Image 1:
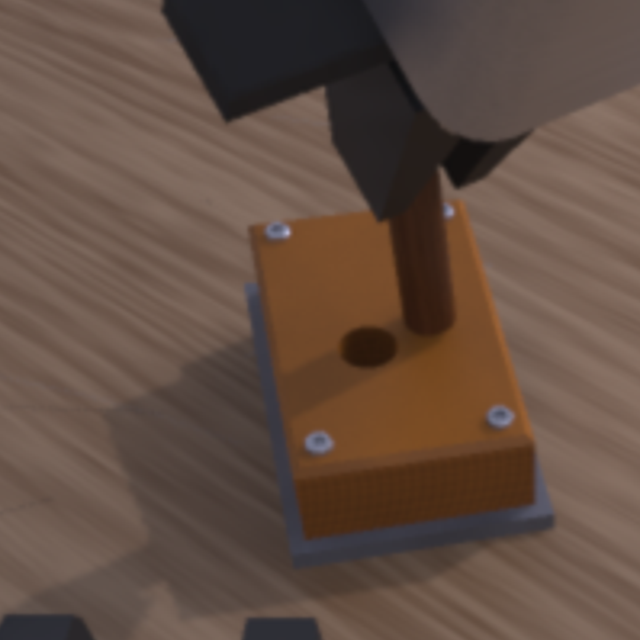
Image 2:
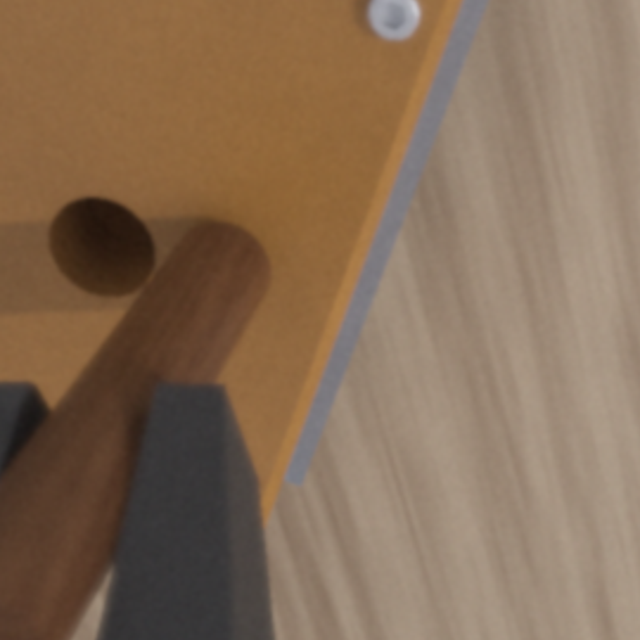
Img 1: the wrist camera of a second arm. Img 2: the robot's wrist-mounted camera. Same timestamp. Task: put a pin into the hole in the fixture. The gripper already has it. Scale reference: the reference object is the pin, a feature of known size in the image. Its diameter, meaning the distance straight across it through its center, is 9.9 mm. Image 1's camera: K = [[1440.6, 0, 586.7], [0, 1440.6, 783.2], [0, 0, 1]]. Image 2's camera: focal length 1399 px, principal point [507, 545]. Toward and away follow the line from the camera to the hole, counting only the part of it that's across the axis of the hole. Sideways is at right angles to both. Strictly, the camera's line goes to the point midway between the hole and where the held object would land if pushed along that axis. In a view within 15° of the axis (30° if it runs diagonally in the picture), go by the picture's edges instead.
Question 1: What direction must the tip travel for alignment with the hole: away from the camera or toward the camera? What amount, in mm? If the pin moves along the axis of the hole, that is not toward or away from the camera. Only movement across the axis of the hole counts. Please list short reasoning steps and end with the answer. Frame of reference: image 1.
Image 1: tip at [429, 317], hole at [368, 347]
Image 2: tip at [223, 268], hole at [102, 248]
Let g be the gap along the axis, d the offset away from image 1's camera, and s the offset to the right in image 1
s ≈ 11.8 mm
In image 1 it looks 4.4 mm out along the axis: 0.74 g + 0.67 d - 0.02 s = 4.4
In image 2 it looks -5.4 mm out along the axis: 0.48 g - 0.86 d - 0.17 s = -5.4
Solving: g = 1.8 mm, d = 4.9 mm
Answer: Toward, 4.9 mm

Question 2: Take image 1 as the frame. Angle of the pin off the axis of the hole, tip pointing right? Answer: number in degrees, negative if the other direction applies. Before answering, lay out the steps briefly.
Tip at [429, 317]
20 mm back along its center line: [417, 226]
If it were straight, that would be at [423, 226]
The difference has a component of 6.1 px left
At about 5.77 px/mm, that's 6.1 / 5.77 = 1.1 mm
Its tail end leans asin(1.1 / 20) = 3° that way, so its tip points right
Answer: 3

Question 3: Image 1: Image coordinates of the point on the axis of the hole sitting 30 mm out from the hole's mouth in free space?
[351, 208]

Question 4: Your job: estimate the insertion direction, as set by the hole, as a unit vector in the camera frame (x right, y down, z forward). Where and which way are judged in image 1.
[-0.04, 0.51, 0.86]

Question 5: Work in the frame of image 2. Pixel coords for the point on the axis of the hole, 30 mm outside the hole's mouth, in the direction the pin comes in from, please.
[5, 388]

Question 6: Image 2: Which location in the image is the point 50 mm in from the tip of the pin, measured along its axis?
[49, 533]

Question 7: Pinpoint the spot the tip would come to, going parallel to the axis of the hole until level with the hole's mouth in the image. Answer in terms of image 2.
[226, 261]

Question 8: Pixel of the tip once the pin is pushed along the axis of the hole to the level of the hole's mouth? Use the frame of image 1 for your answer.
[430, 324]
